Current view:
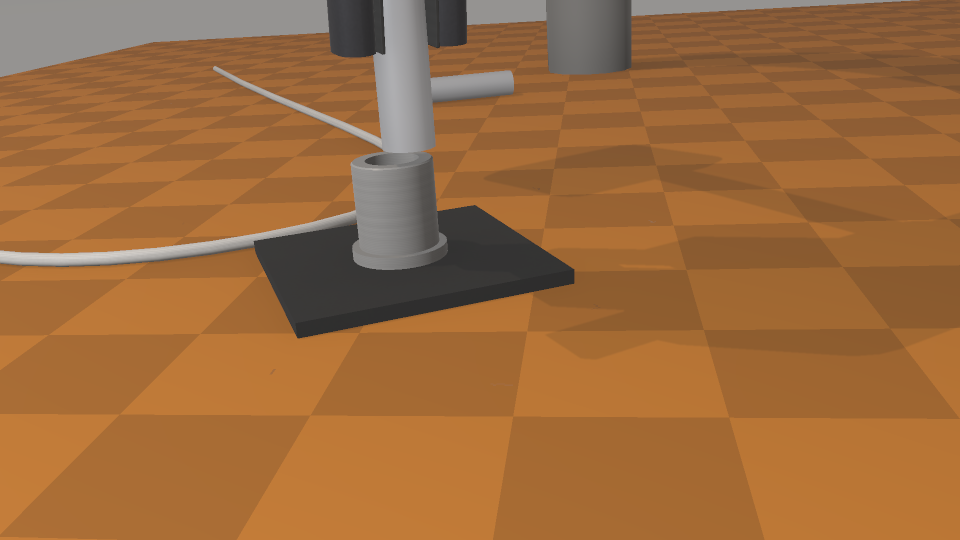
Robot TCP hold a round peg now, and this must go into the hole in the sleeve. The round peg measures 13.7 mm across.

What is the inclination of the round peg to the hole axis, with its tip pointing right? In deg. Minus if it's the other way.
0

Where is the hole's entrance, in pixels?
x=391, y=158

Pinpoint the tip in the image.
x=409, y=147

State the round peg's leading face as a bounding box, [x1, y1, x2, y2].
[382, 141, 435, 153]

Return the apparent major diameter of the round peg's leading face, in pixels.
53

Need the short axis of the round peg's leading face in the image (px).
11

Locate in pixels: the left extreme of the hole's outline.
x=364, y=161

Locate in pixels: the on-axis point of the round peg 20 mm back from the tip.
x=402, y=67

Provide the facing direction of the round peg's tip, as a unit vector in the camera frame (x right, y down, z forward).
[0.06, 0.94, 0.34]

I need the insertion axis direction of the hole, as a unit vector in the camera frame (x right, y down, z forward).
[0.06, 0.94, 0.34]

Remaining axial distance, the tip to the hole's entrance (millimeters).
3.2 mm

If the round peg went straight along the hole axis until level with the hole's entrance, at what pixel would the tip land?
x=410, y=159
